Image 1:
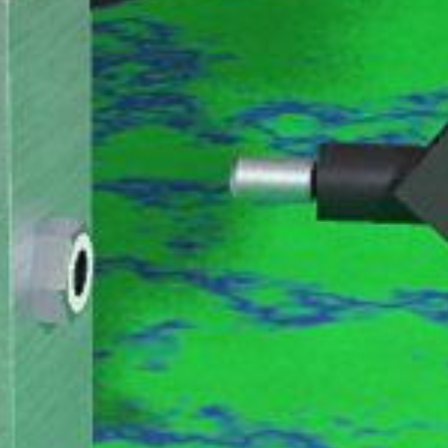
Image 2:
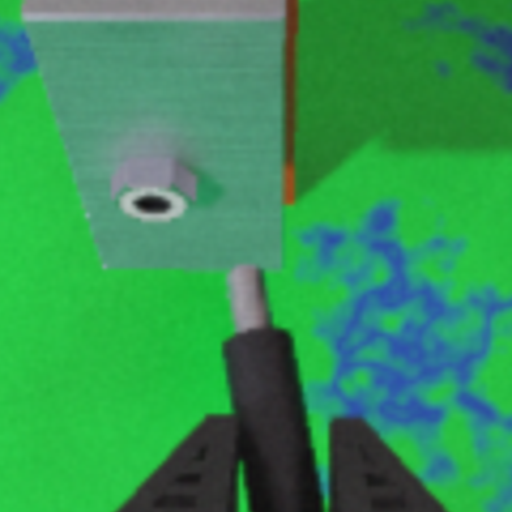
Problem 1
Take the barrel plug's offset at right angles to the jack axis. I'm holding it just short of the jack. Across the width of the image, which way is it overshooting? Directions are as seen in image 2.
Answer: To the right.

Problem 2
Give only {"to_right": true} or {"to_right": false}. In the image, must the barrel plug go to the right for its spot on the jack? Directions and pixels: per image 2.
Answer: {"to_right": false}

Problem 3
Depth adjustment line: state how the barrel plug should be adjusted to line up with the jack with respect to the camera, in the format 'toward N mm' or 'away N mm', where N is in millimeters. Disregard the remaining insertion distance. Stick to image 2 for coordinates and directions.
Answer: away 10.6 mm

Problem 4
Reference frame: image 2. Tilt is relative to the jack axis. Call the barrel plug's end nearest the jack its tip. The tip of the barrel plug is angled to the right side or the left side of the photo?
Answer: It is angled to the left side.
